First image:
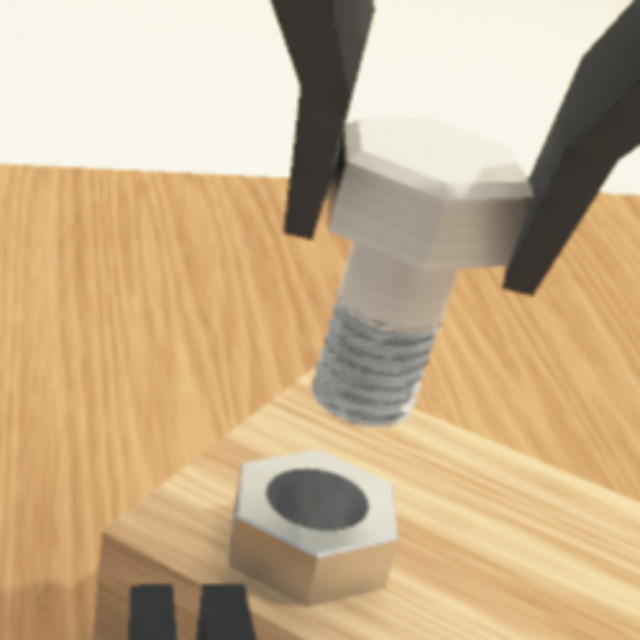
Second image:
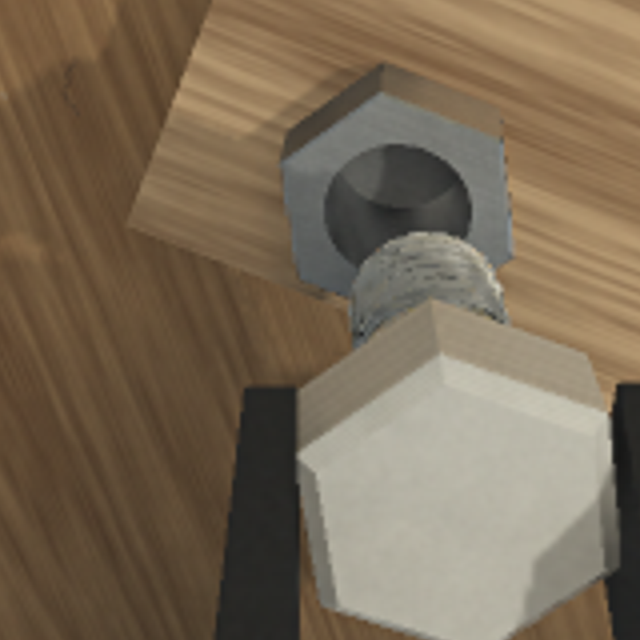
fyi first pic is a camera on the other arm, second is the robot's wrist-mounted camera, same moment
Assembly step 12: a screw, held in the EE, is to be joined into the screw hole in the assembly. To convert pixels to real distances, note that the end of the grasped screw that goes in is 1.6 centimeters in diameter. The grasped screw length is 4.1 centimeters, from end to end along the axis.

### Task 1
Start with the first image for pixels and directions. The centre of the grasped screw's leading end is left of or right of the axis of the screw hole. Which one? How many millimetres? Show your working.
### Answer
Tip at (359, 401), screw hole at (317, 498)
Gap along the axis ≈ 20.1 mm
Pushed straight in, it lands at (337, 505)
Its miss has a component of 21.0 px right
Scale that way ≈ 6.27 px/mm
Offset = 21.0 / 6.27 = 3.3 mm
Answer: 3.3 mm right

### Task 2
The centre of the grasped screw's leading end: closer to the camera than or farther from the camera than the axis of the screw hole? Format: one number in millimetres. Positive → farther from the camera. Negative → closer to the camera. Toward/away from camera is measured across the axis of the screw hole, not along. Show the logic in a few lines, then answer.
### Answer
The first image: tip at (359, 401), screw hole at (317, 498)
The second image: tip at (425, 299), screw hole at (397, 213)
Let g be the gap along the axis, d the offset away from the first image's camera, and s the offset to the right in the first image
s ≈ 3.3 mm
In the first image it looks 15.9 mm out along the axis: 0.81 g + 0.59 d - 0.01 s = 15.9
In the second image it looks 8.8 mm out along the axis: 0.41 g - 0.91 d - 0.04 s = 8.8
Solving: g = 20.2 mm, d = -0.7 mm
Answer: -0.7

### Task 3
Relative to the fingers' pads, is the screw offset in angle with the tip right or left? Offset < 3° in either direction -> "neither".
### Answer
neither
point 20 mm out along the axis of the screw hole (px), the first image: (338, 395)
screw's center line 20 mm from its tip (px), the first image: (395, 286)
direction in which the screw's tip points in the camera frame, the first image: [-0.14, 0.82, 0.56]
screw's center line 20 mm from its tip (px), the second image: (440, 393)
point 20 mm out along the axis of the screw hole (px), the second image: (392, 292)
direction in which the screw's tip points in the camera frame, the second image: [-0.01, -0.37, 0.93]
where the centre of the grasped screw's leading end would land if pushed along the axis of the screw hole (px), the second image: (426, 219)

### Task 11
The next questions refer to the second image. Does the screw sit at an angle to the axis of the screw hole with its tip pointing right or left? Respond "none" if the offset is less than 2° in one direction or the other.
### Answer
left
